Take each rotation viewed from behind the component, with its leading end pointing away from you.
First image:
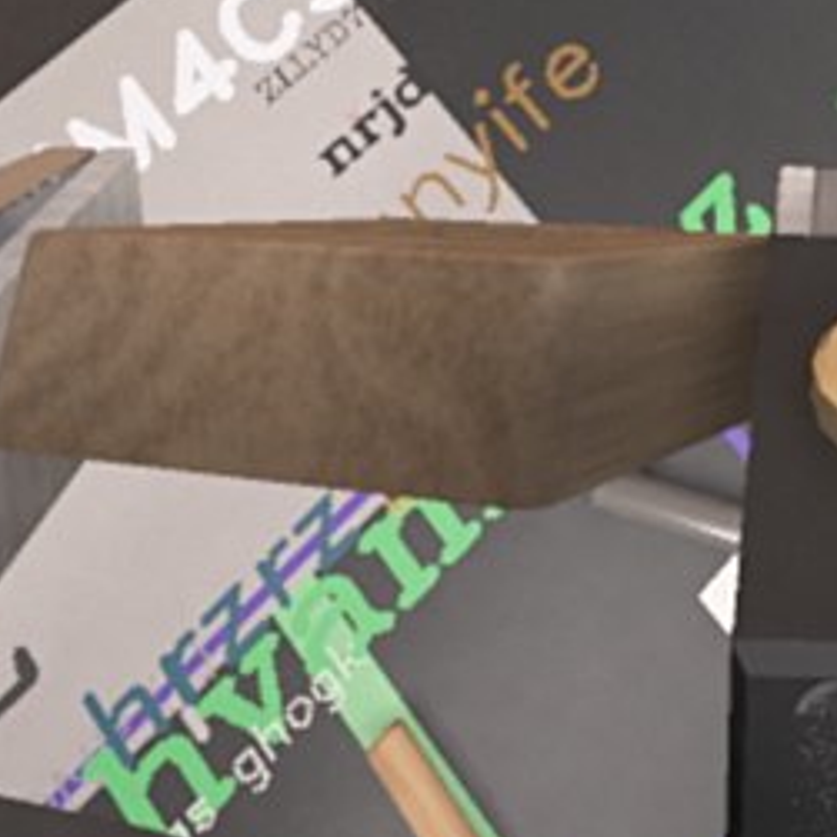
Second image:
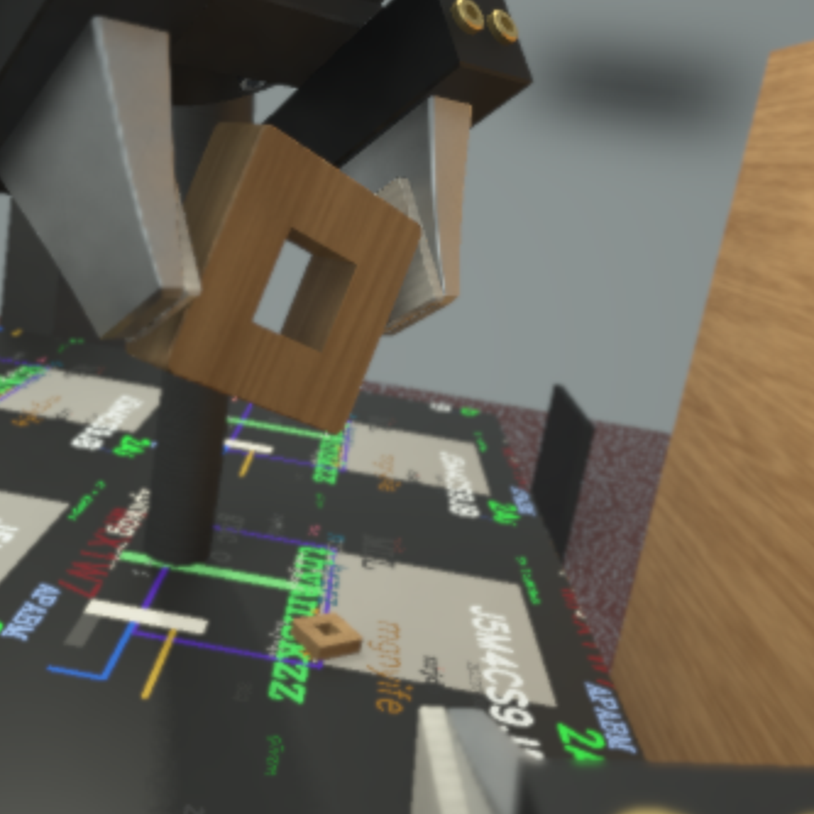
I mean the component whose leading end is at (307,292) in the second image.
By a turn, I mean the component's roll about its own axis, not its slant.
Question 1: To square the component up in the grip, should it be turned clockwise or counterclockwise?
Clockwise

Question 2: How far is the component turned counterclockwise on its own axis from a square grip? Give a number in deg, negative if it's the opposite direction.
20

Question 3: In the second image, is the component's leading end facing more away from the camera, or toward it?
Toward
